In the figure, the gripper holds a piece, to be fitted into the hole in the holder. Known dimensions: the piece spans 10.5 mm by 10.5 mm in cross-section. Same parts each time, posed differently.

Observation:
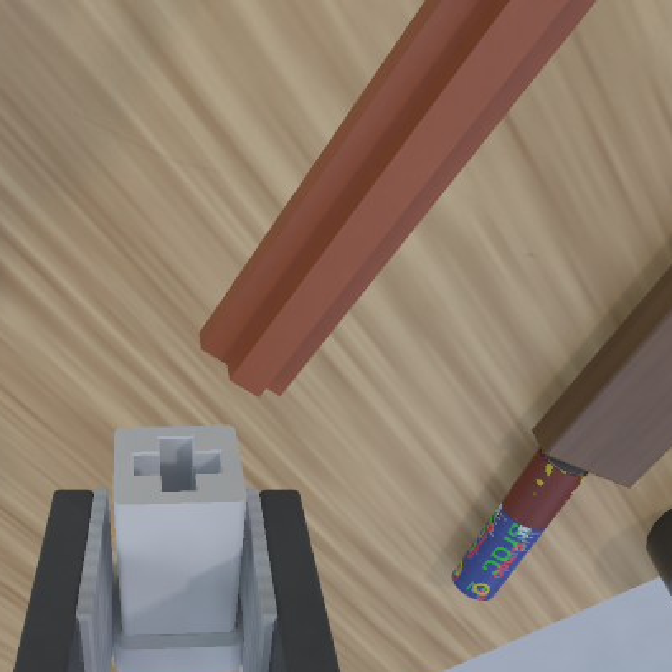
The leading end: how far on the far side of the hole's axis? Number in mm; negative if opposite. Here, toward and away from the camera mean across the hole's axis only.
-1.8
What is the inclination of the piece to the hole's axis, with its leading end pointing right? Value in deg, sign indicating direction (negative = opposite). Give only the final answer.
-31.9
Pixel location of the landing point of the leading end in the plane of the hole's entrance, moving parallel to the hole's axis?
[232, 473]

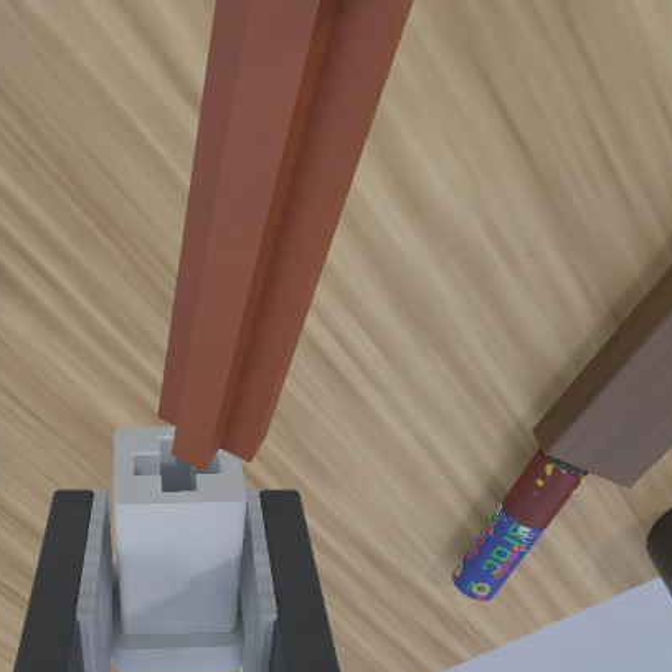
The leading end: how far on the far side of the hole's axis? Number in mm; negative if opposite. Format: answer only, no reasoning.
-11.9
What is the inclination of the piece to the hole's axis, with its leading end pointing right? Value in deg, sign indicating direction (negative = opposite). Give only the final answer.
-6.7
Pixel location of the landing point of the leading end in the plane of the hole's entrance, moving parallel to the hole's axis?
[207, 526]

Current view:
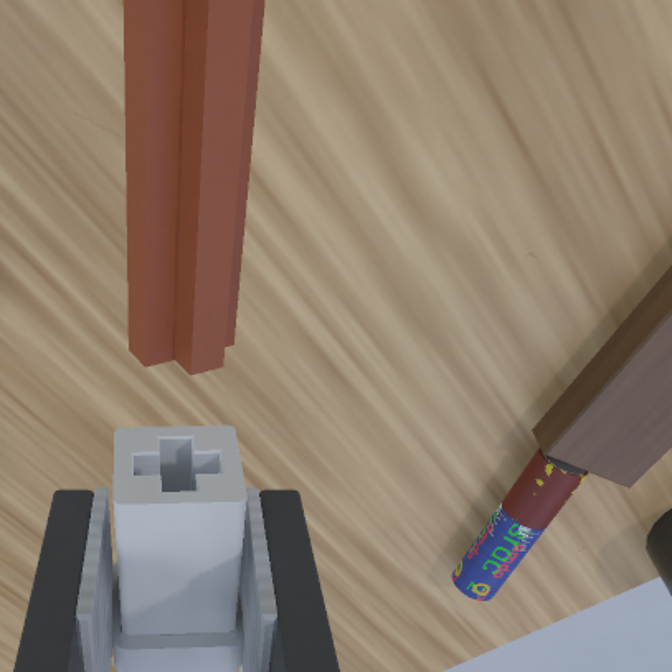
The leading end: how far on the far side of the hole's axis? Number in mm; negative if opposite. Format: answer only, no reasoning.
-3.9
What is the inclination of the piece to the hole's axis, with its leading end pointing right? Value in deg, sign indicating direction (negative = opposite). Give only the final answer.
-1.5
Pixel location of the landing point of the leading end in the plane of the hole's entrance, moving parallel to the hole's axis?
[180, 482]

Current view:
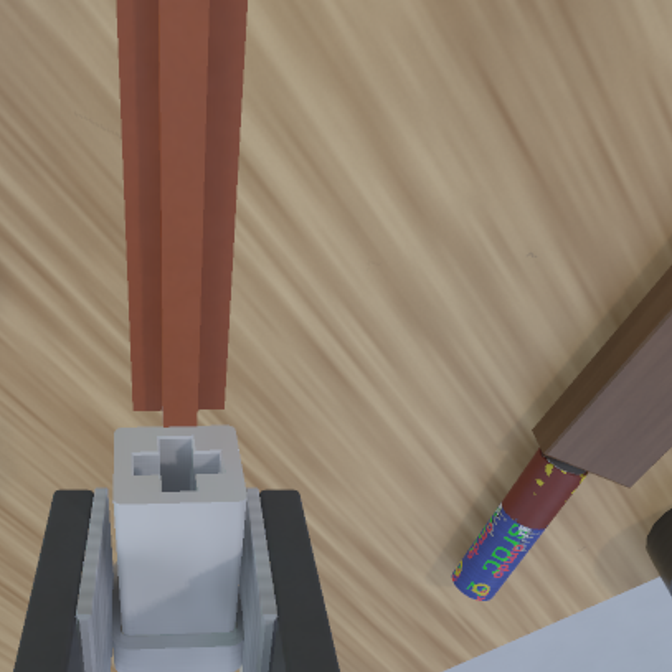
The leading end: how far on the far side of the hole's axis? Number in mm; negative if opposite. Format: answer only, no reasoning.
0.0
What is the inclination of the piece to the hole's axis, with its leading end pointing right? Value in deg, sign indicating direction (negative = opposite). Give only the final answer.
0.0
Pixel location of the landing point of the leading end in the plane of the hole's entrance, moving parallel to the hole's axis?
[177, 462]

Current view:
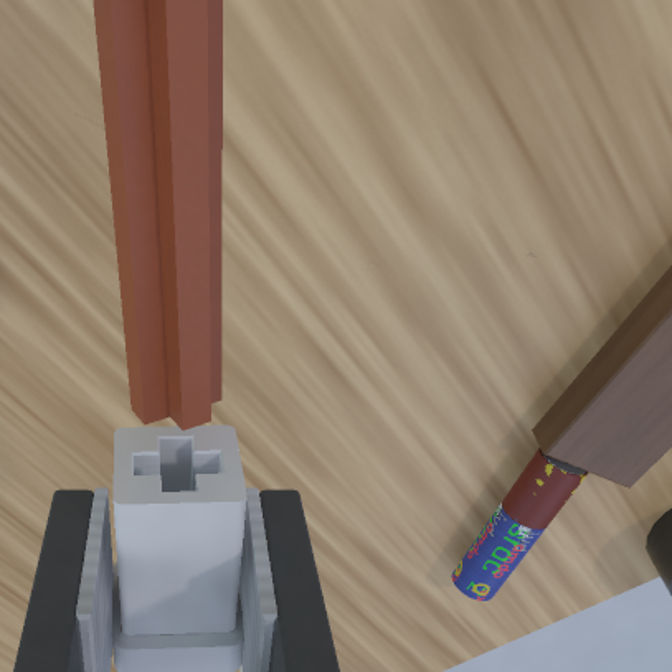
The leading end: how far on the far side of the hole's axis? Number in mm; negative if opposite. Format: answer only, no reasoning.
3.9
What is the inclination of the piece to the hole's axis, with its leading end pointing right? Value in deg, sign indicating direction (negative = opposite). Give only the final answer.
2.6
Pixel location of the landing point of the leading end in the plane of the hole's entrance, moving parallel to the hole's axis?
[176, 444]

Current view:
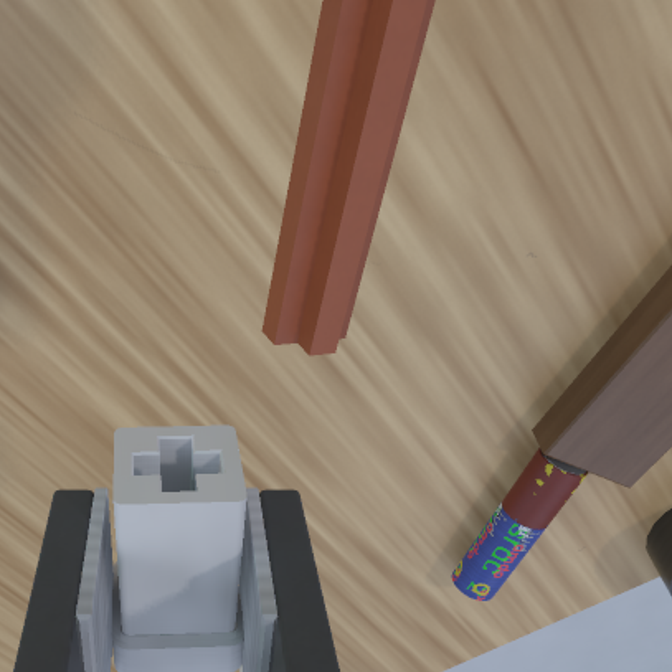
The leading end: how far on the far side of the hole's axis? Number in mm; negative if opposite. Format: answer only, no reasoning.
18.1
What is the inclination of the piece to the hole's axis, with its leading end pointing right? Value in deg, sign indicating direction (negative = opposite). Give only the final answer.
-5.1
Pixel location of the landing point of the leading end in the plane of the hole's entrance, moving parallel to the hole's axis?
[296, 391]

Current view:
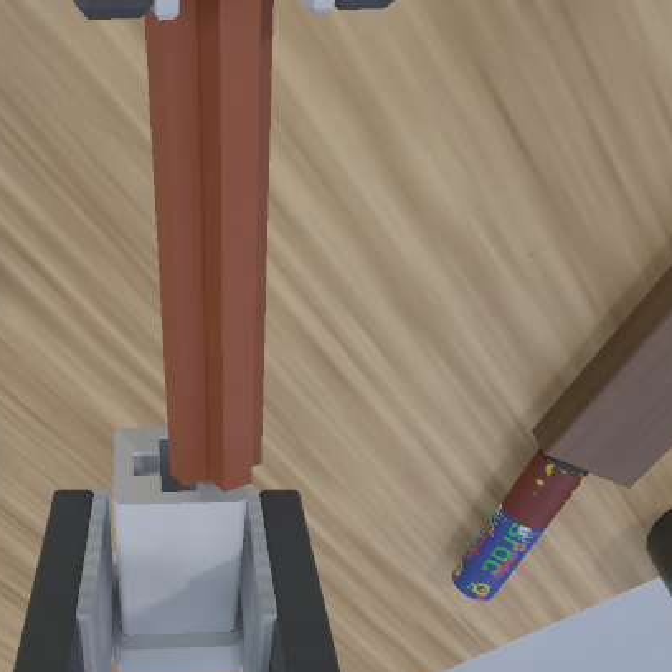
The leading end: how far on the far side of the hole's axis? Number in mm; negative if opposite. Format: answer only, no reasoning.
-2.2
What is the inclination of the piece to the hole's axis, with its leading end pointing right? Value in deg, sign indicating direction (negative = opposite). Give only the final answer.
3.1
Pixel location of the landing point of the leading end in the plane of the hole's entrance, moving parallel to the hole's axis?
[215, 474]

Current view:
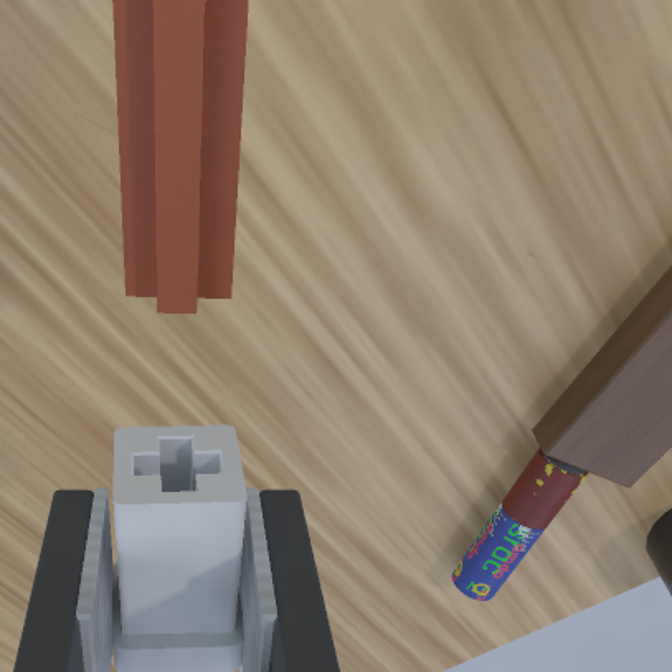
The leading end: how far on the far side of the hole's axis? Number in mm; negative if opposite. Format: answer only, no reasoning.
-2.4
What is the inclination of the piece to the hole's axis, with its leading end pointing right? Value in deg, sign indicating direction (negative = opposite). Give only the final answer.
0.0
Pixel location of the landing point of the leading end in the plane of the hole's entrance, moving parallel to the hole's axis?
[177, 474]
